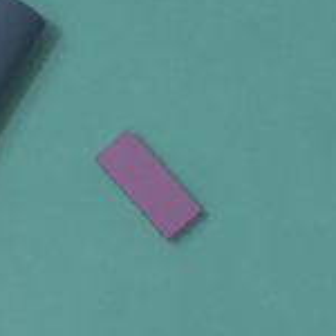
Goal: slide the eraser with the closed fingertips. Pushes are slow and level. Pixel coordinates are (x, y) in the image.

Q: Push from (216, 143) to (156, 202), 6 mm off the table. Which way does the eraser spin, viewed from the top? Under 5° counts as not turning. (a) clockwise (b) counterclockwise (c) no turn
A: a
